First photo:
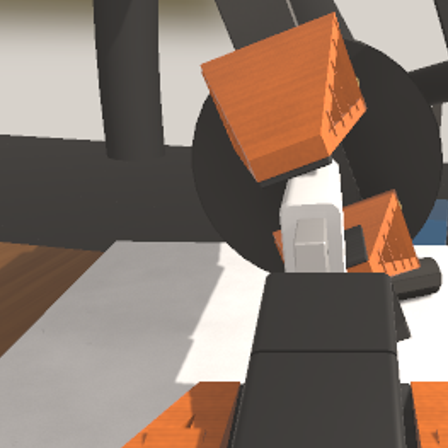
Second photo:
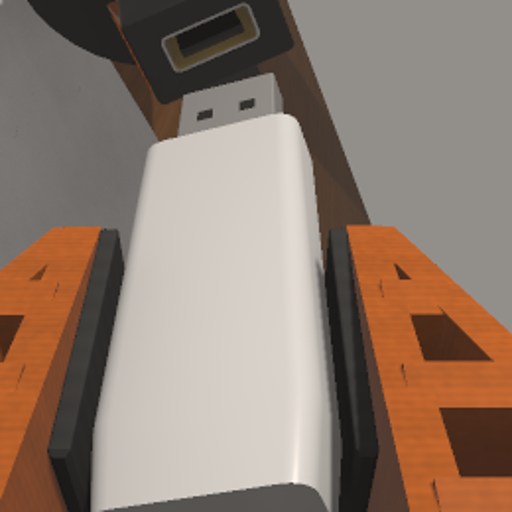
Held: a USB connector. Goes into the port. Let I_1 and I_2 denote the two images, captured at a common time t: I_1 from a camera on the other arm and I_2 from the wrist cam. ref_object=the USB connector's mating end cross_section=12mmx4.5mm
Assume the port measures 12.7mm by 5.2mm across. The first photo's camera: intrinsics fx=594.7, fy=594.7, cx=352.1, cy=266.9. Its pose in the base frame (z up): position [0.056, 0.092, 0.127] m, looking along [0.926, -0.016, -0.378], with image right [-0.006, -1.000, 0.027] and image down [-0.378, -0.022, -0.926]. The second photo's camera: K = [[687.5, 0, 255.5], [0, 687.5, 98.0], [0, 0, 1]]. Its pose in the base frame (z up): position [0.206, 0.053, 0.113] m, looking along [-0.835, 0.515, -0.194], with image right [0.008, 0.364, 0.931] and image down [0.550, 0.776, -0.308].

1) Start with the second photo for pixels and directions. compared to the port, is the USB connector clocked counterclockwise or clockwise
clockwise
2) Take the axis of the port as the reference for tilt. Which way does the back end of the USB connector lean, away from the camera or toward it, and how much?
Away from the camera, 3 degrees.
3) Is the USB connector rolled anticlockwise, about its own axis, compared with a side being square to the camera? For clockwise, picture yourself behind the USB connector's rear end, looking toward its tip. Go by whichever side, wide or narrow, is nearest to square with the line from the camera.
yes
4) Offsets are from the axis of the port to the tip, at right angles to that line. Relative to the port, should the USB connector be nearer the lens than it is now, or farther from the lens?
Nearer
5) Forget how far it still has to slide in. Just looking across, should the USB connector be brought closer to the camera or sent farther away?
closer
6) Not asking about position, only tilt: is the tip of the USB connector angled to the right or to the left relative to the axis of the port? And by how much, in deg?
14 degrees right
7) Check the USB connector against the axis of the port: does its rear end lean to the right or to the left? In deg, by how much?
14 degrees left
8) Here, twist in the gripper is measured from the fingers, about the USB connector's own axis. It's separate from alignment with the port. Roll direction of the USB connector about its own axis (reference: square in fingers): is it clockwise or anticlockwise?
anticlockwise
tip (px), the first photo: [312, 283]
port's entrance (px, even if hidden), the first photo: [330, 342]
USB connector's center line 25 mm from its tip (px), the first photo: [315, 229]
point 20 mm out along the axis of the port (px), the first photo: [334, 251]
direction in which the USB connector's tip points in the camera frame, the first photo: [0.04, 0.36, -0.93]
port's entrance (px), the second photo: [211, 38]
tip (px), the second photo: [232, 96]
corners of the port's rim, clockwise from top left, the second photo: [162, 40], [246, 4], [258, 35], [177, 71]
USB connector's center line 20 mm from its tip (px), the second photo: [228, 208]
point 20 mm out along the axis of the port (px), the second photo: [239, 105]
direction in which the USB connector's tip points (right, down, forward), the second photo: [0.00, -0.58, 0.81]
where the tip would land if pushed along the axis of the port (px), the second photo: [216, 55]
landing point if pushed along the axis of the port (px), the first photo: [307, 344]
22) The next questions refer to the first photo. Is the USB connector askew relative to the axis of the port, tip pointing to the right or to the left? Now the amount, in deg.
1 degree right
